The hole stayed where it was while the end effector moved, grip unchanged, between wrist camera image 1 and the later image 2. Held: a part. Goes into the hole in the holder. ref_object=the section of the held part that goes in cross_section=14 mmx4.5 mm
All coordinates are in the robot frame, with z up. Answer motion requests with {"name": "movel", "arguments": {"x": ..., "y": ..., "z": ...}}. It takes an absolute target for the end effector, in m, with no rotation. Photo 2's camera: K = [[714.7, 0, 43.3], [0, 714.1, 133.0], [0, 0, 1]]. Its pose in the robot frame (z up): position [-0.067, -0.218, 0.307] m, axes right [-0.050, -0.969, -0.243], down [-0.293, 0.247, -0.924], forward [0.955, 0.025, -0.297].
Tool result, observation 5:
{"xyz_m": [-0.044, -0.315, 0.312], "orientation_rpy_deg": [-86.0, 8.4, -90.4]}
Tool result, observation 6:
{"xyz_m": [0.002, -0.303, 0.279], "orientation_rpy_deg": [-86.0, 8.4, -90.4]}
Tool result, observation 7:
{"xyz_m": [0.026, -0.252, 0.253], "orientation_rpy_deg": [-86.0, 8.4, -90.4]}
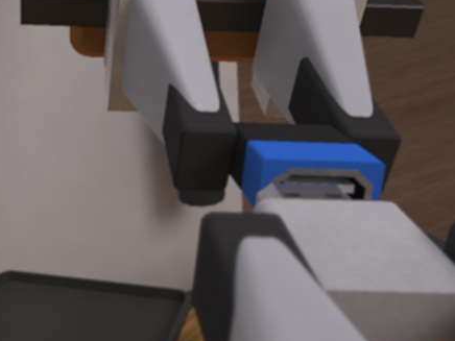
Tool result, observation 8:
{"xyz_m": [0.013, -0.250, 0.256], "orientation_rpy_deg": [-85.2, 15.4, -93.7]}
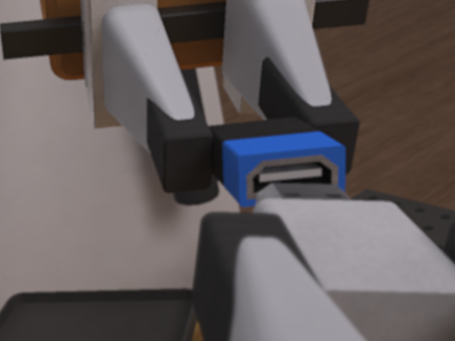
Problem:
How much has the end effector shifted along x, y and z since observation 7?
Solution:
[-0.013, 0.002, 0.003]
